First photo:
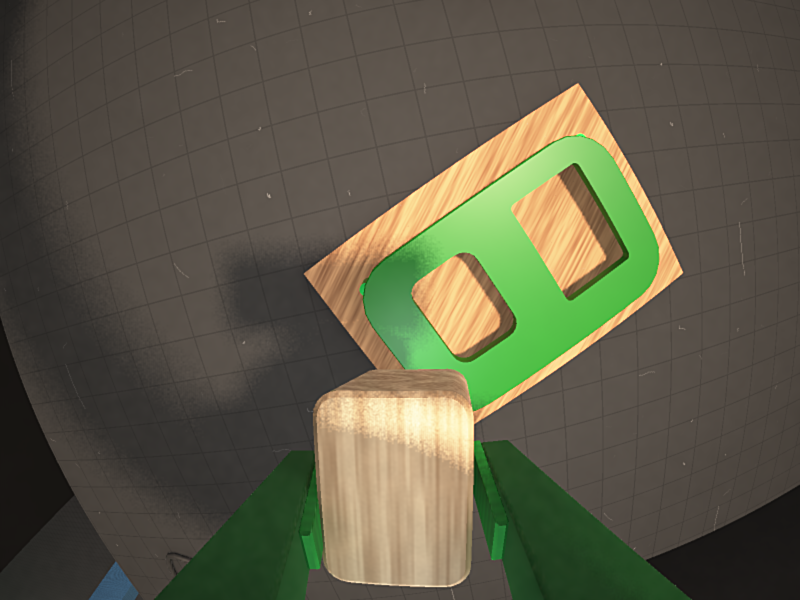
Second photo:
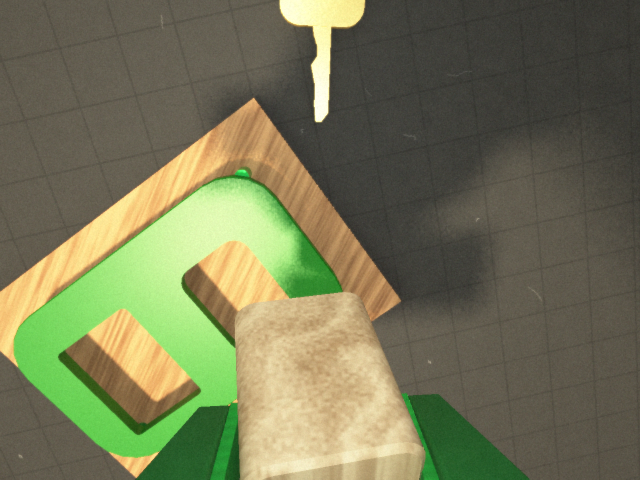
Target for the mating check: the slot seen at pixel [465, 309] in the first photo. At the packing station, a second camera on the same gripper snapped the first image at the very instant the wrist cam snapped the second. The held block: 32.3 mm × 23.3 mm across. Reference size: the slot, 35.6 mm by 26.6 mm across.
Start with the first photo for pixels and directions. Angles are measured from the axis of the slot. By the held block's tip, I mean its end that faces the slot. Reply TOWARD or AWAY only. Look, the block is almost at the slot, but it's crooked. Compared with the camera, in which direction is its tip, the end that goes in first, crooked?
AWAY
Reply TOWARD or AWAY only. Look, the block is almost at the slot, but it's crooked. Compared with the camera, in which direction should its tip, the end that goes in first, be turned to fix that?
TOWARD
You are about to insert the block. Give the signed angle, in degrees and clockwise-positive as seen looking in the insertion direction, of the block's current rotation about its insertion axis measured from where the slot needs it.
+33°
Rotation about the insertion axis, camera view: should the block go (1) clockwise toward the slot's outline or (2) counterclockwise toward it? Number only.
2
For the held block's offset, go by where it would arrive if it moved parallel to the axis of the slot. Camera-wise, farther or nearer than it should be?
Farther
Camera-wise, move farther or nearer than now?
Nearer
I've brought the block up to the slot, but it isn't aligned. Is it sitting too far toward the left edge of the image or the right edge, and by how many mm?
The left edge, 22.0 mm
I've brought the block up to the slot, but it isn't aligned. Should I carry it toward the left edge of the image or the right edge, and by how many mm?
The right edge, 22.0 mm
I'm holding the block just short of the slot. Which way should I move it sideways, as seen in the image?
Right.
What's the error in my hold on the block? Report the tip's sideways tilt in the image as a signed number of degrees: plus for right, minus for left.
2°
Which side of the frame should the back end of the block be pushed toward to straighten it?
Right
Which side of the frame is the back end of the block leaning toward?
Left
